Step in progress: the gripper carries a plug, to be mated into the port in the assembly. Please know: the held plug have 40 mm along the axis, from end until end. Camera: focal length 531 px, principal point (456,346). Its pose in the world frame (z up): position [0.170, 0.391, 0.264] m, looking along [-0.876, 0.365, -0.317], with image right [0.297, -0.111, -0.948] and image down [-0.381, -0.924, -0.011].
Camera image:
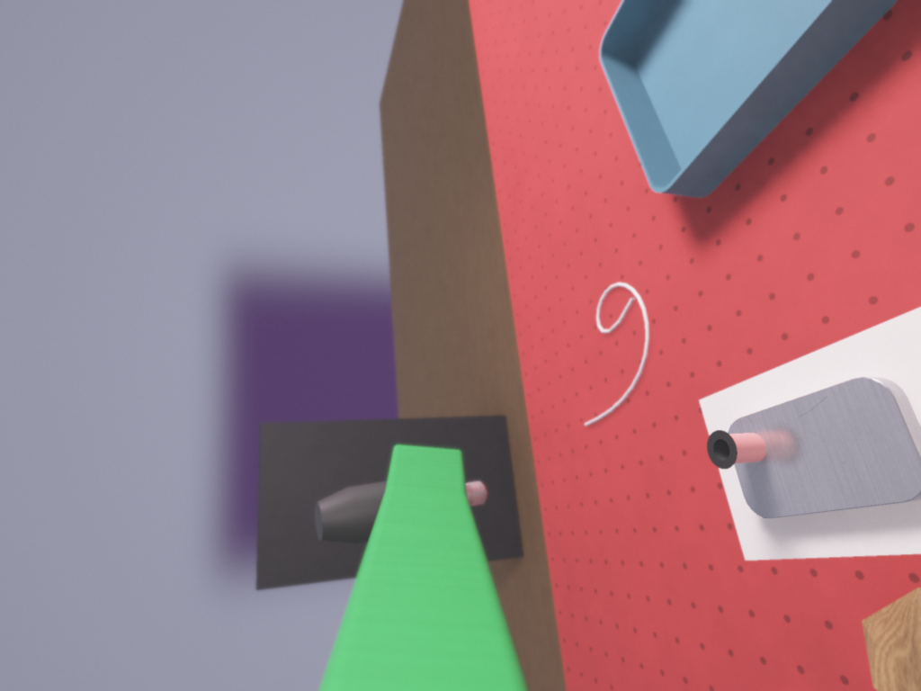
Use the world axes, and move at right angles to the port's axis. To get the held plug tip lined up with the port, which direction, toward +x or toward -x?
+x
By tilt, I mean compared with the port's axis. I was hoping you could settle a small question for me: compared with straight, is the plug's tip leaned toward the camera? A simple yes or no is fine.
No
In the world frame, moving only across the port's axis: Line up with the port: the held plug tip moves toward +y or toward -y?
+y
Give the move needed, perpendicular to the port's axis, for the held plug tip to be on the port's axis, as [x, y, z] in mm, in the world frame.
[4.2, 6.0, 0.0]
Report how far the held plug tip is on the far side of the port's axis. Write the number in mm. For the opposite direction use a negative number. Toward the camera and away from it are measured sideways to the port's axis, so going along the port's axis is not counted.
3.4
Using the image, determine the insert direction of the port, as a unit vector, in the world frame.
[0.00, 0.00, -1.00]
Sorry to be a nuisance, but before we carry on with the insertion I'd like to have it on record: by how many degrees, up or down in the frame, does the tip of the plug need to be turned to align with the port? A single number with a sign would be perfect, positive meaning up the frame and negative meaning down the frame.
-4.4°
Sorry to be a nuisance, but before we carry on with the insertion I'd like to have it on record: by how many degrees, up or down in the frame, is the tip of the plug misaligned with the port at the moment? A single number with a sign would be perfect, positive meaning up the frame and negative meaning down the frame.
+4.4°
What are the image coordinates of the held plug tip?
(483,492)
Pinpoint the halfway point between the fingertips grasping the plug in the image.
(424,489)
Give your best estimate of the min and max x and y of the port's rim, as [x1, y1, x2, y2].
[713, 439, 729, 460]
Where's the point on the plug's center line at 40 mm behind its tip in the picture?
(319,521)
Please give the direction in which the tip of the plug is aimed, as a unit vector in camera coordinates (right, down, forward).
[0.90, -0.03, 0.44]
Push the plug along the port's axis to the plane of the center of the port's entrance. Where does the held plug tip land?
(716,473)
